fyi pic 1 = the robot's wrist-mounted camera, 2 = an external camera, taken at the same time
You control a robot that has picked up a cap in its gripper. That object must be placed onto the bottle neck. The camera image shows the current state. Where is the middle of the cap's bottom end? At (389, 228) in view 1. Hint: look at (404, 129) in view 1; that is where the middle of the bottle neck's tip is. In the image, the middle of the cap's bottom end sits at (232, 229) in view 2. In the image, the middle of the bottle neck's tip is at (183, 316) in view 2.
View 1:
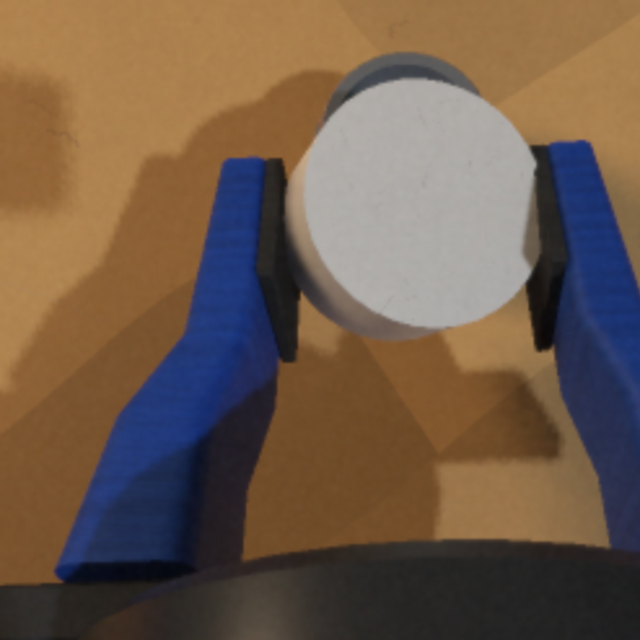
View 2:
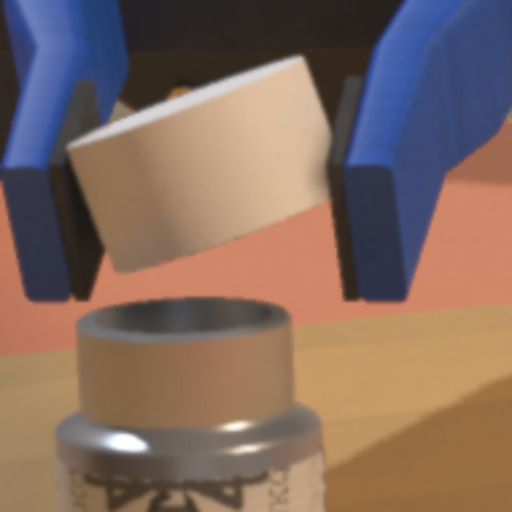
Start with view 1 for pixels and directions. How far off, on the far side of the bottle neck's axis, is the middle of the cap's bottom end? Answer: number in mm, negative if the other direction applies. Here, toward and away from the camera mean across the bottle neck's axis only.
-18.7
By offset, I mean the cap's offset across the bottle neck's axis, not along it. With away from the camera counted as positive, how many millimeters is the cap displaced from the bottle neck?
-18.7 mm
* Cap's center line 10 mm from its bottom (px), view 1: (410, 213)
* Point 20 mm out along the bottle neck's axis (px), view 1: (402, 85)
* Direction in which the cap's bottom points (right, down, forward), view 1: [-0.28, 0.23, 0.93]
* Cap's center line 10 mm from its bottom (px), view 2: (206, 160)
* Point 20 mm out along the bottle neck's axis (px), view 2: (176, 166)
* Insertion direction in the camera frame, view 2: [0.03, 0.96, 0.27]
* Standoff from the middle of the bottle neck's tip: 8.4 mm
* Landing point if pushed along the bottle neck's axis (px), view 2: (234, 289)
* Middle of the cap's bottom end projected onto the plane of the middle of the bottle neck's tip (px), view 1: (391, 240)
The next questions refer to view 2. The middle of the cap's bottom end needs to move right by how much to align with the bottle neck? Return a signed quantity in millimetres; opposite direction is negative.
-7.1
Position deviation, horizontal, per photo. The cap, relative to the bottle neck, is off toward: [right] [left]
Right
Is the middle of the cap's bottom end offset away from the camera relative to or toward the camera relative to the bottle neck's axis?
Away
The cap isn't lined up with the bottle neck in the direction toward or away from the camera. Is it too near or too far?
Too far
